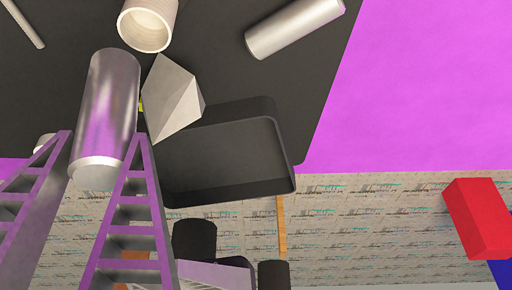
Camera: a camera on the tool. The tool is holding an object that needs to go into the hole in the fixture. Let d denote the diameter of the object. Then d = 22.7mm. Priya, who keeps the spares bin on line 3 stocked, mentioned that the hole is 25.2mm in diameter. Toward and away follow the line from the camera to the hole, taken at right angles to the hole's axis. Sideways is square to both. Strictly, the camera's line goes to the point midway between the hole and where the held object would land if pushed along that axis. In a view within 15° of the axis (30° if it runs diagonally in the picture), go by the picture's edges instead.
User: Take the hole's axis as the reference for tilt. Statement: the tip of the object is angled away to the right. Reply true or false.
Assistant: false
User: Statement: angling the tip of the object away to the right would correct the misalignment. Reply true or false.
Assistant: true
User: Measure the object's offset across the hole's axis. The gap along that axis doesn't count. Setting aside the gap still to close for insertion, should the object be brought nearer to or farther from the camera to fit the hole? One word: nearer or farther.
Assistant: nearer
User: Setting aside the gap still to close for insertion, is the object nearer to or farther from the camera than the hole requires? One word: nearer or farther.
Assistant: farther
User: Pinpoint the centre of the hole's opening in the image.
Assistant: (144, 31)
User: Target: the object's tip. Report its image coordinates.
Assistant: (116, 64)
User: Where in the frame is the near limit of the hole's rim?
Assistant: (151, 12)
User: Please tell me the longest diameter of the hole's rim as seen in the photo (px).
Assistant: 51 px
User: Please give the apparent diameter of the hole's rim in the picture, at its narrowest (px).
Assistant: 38 px
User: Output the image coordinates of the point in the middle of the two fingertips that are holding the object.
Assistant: (107, 139)
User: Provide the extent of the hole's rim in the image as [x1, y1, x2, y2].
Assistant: [119, 10, 168, 51]
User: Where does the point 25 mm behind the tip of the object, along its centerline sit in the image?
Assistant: (111, 100)
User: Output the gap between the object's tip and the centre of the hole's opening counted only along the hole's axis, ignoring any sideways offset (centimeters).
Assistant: 2.53 cm
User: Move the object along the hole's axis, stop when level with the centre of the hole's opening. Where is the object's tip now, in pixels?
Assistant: (127, 33)
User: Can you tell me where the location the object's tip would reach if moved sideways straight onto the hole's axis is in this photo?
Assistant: (135, 62)
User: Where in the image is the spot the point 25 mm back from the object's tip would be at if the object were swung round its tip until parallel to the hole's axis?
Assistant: (103, 100)
